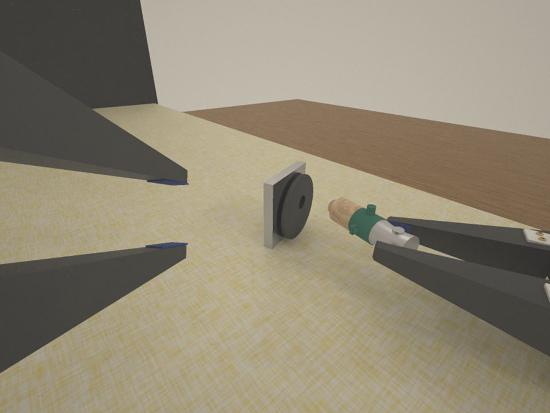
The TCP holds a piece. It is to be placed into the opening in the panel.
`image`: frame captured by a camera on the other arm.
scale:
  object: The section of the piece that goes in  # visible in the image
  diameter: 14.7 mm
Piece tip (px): [333, 205]
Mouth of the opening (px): [302, 202]
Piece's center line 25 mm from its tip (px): [351, 216]
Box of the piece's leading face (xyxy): [327, 199, 338, 212]
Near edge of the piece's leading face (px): [329, 203]
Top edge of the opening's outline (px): [304, 195]
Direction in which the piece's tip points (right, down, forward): [-0.51, -0.39, 0.77]
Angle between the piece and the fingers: 30°
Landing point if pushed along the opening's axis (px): [302, 197]
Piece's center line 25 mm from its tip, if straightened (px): [358, 212]
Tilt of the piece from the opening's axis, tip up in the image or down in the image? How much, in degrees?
12° up
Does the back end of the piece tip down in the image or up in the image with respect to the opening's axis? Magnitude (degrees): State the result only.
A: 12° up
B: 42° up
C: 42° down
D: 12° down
D
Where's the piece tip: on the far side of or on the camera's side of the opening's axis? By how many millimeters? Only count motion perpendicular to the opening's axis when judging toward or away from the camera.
Can't tell exactly from this view: probably between 7.0 mm to the camera's side and 6.0 mm to the far side. A closer look or another angle would help.
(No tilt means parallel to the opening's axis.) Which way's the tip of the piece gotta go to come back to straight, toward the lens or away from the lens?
Toward
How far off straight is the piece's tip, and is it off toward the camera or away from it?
27°, away from the camera
